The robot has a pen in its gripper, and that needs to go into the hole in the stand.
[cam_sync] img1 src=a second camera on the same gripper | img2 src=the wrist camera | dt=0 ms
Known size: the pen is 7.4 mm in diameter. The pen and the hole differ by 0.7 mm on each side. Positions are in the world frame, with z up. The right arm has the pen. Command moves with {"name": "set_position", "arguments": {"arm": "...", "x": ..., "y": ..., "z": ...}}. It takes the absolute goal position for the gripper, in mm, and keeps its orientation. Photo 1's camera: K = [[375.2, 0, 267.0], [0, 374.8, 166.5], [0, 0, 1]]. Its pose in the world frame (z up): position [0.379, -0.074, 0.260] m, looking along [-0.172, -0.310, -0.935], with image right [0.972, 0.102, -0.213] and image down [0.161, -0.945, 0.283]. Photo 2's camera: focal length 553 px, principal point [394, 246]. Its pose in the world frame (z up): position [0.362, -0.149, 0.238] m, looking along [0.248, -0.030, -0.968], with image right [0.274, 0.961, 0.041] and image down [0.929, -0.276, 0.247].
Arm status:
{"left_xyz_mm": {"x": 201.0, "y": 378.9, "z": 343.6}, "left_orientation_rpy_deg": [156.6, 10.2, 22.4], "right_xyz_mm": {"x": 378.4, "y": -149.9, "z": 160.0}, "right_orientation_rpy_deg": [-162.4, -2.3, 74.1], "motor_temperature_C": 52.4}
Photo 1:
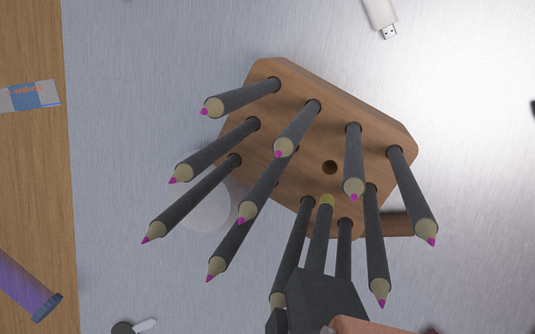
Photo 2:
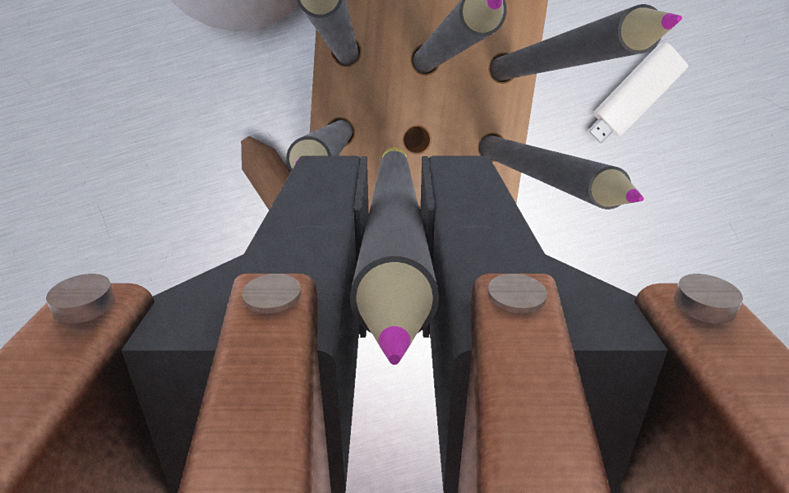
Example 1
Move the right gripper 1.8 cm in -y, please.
{"name": "set_position", "arguments": {"arm": "right", "x": 378.4, "y": -167.9, "z": 160.0}}
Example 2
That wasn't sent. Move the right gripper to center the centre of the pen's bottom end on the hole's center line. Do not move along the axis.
{"name": "set_position", "arguments": {"arm": "right", "x": 376.6, "y": -140.6, "z": 160.0}}
